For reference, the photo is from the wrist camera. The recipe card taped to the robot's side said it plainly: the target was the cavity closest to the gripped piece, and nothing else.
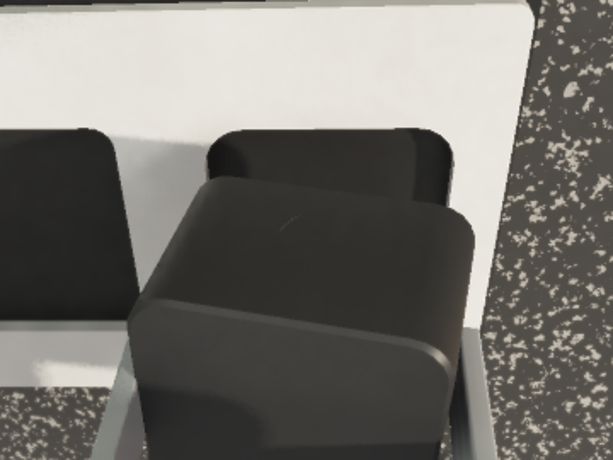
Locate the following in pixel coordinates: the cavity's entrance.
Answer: (327, 239)
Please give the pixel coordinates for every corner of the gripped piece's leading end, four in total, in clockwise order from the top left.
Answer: (197, 173), (477, 211), (435, 412), (211, 373)
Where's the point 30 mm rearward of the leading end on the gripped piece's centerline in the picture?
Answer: (293, 405)
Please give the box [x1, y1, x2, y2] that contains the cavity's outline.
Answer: [201, 127, 459, 330]
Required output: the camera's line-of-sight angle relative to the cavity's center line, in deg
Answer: 33.1 deg
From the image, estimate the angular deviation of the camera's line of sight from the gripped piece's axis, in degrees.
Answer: 40.1 deg
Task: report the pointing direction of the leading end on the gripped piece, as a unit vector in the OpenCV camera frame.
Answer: [0.24, -0.72, 0.65]
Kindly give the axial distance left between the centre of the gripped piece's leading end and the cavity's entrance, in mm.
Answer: 36.1 mm
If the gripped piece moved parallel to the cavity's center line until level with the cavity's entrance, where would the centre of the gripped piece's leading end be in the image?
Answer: (327, 209)
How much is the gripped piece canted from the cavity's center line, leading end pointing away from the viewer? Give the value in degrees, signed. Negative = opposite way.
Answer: -1.4
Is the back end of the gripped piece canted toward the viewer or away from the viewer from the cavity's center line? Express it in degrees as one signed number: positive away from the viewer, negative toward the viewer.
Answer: 1.4
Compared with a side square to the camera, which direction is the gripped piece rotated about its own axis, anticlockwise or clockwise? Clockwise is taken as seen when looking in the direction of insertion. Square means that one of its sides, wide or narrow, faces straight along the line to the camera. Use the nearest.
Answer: anticlockwise
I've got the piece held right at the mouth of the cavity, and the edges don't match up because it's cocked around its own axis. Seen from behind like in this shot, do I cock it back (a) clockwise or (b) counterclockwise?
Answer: b
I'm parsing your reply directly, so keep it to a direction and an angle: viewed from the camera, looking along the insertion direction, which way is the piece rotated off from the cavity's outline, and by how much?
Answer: clockwise 2.2°
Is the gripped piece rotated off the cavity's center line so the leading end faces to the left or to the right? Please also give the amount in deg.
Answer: right, 11.3 deg
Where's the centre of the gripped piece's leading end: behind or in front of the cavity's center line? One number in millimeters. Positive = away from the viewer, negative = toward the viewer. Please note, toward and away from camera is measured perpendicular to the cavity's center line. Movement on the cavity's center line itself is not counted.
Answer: -8.3
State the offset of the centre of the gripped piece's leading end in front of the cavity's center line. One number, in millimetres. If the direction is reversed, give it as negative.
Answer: 8.3
